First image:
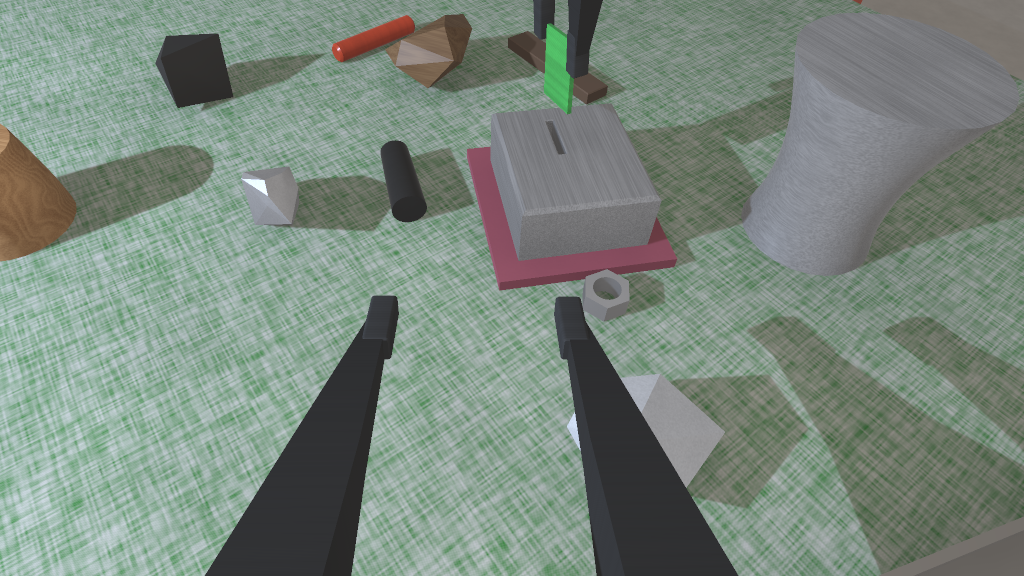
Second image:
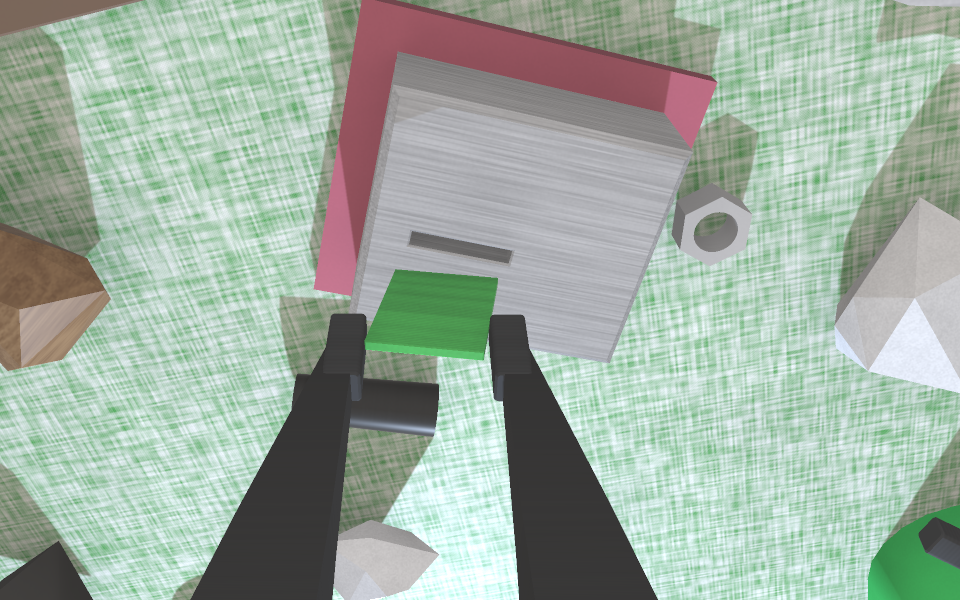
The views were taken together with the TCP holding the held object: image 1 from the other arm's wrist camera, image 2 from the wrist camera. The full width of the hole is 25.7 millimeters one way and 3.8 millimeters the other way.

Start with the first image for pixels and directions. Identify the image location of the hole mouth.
(555, 136)
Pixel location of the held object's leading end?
(557, 103)
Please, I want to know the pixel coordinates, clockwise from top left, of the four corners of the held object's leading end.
(543, 93), (547, 92), (571, 113), (567, 114)
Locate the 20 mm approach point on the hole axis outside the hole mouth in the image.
(560, 100)
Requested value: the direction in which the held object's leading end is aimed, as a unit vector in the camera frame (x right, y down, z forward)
[0.00, 0.74, 0.67]
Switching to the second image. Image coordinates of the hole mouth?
(461, 248)
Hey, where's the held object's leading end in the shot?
(446, 277)
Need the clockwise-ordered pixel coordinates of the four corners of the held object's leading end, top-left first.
(395, 268), (498, 277), (497, 285), (395, 276)
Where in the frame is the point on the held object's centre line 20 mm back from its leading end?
(433, 320)
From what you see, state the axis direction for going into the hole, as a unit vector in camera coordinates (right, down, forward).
[-0.04, -0.51, 0.86]
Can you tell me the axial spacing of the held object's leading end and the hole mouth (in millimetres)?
15.9
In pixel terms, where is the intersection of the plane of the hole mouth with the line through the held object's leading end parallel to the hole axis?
(445, 245)
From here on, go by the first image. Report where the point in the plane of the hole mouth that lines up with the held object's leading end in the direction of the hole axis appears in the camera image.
(553, 131)
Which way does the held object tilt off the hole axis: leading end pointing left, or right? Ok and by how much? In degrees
3.1° right
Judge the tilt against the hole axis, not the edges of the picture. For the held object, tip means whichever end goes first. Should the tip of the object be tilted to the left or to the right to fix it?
The tip should be tilted to the left.
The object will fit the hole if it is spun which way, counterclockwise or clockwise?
clockwise
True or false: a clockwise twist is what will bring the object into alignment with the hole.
True
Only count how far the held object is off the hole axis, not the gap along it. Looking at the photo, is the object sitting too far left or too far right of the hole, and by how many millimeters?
Too far left, 1.3 mm
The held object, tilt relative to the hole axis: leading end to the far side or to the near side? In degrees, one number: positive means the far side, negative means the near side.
-8.6
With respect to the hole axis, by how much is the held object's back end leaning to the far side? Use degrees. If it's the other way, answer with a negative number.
8.6
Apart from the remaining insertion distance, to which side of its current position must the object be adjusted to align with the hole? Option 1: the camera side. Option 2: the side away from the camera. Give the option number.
1
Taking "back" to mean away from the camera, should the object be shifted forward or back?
forward
